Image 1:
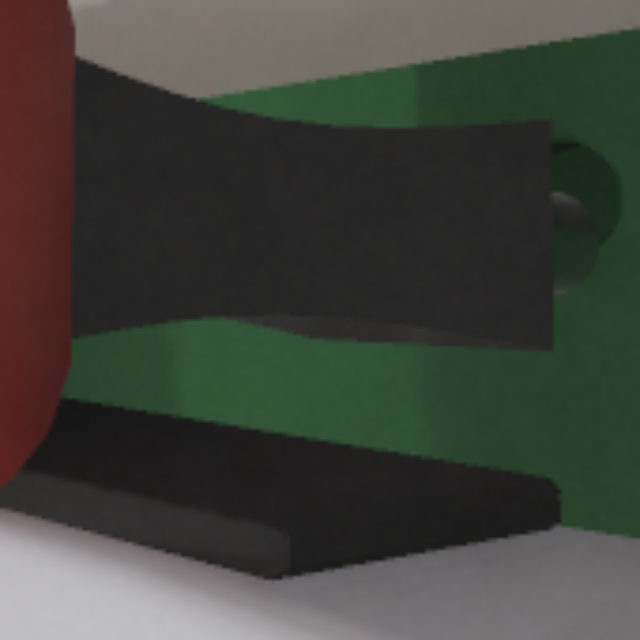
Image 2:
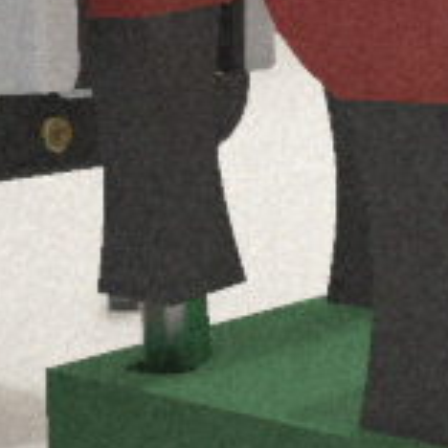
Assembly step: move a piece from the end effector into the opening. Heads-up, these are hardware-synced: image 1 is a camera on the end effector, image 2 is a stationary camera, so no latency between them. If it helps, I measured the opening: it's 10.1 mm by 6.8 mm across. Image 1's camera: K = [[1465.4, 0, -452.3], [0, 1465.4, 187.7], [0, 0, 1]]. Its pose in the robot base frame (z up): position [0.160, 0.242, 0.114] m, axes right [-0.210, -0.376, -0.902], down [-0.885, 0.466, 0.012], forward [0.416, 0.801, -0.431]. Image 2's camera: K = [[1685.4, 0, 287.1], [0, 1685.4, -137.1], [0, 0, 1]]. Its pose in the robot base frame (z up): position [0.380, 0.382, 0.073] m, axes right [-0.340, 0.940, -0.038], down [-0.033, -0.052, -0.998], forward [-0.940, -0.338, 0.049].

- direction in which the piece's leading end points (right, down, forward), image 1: [0.90, 0.06, 0.43]
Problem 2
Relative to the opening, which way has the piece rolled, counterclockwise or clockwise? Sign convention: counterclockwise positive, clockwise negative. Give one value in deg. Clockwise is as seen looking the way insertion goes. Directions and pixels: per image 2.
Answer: -2
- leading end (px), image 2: x=178, y=358
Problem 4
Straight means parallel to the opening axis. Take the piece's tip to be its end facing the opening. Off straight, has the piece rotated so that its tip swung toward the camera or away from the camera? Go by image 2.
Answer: Away from the camera
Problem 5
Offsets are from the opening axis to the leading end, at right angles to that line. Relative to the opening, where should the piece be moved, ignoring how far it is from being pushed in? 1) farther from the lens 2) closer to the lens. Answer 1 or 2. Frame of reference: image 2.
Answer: 2
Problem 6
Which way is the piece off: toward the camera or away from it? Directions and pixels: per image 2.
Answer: Away from the camera, 2 mm.
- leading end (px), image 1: x=519, y=244
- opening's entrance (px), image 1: x=527, y=198
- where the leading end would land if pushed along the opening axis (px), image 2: x=178, y=361
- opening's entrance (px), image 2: x=159, y=365
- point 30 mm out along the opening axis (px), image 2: x=151, y=125
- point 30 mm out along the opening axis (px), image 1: x=178, y=207
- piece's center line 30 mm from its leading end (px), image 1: x=169, y=217
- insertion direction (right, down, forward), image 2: [0.04, 1.00, -0.05]
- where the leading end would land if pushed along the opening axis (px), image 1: x=523, y=243
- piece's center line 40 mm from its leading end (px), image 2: x=149, y=43
